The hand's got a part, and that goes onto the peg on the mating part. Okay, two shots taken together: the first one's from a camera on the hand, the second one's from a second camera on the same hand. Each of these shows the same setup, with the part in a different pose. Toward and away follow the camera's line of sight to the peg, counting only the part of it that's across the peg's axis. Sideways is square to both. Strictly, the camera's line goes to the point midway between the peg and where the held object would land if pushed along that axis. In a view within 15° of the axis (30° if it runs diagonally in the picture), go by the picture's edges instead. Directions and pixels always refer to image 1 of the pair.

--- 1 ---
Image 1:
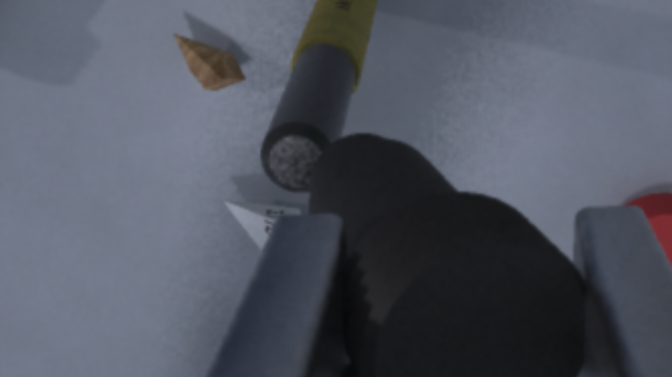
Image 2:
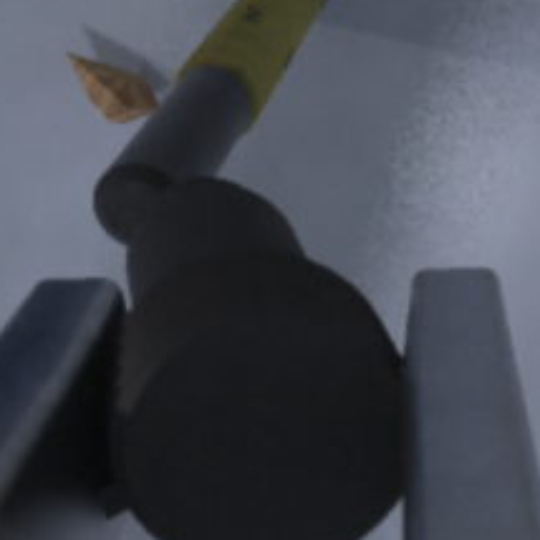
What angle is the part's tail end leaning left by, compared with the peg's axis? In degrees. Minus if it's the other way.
-16
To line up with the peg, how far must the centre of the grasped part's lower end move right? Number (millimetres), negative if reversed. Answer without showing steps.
-12
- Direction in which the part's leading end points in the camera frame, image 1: [-0.34, -0.46, 0.82]
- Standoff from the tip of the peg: 11 mm

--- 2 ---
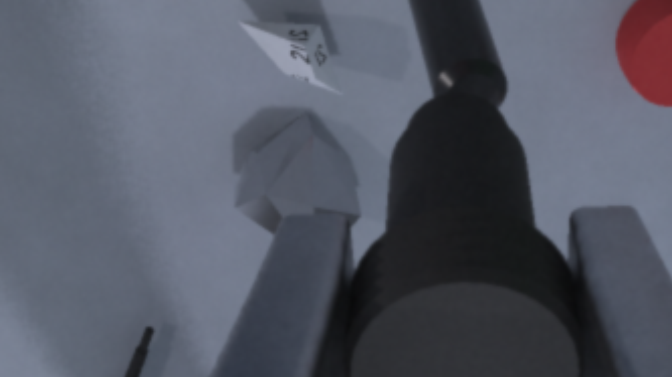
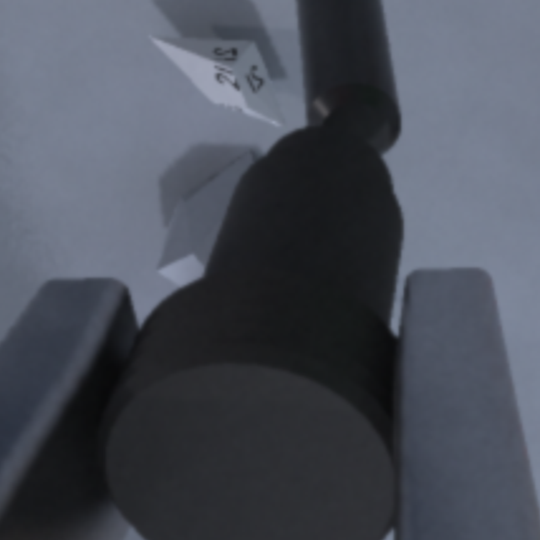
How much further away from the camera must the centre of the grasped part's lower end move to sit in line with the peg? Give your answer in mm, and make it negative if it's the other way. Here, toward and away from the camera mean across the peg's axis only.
1
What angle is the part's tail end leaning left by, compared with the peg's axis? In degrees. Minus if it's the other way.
6
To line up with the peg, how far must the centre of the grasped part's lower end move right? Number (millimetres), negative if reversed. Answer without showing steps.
5
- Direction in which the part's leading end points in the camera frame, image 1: [-0.04, -0.62, 0.78]
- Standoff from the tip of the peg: 13 mm

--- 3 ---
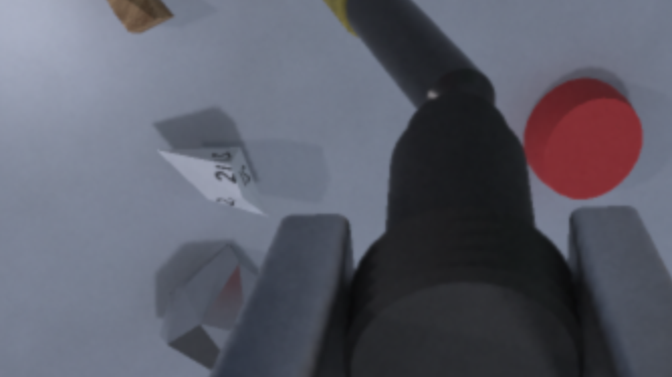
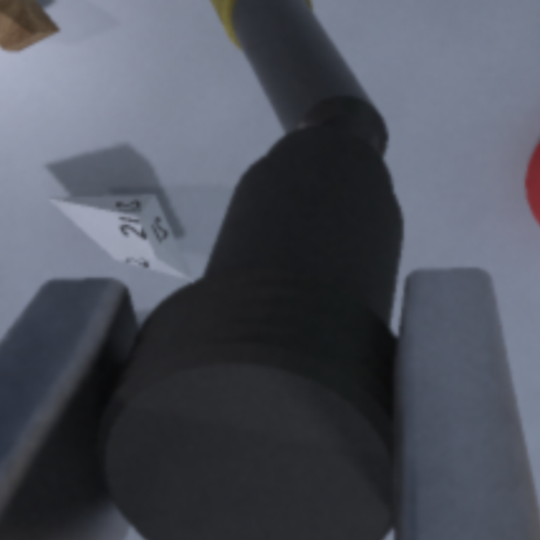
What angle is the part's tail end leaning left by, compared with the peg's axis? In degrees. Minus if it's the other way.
16
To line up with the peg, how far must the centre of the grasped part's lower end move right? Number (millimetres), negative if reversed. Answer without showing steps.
5
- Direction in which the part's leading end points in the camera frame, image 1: [-0.04, -0.62, 0.78]
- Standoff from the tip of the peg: 11 mm
